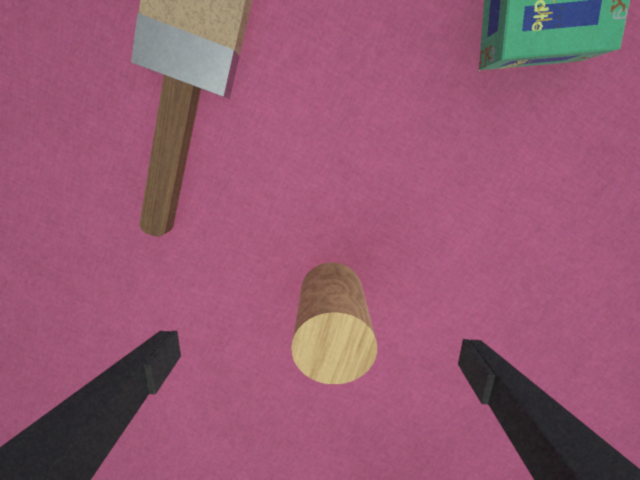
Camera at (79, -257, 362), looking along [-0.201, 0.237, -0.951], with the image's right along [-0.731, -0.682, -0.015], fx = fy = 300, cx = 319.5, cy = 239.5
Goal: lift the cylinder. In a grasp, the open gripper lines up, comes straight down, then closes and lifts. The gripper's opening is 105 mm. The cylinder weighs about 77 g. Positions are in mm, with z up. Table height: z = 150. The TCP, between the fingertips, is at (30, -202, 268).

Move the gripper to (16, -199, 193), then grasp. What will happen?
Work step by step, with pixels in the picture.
Open fingertips: (250, 283) and (419, 288)
Their height above the table: 43 mm
Way in: clear.
The fingers overlap it by 27 mm from their tips.
They meet a corner or a slope.
That's too steep for friction to hold.
Answer: It slips out as the fingers close.

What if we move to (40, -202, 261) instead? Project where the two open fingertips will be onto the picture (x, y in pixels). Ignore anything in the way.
(166, 317) and (436, 324)

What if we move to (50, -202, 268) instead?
(135, 311) and (425, 320)

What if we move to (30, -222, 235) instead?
(237, 271) and (464, 277)

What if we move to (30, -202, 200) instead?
(232, 270) and (410, 274)

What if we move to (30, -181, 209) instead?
(205, 301) and (387, 306)

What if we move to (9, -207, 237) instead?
(251, 322) and (469, 329)

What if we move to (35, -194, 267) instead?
(157, 346) and (432, 354)
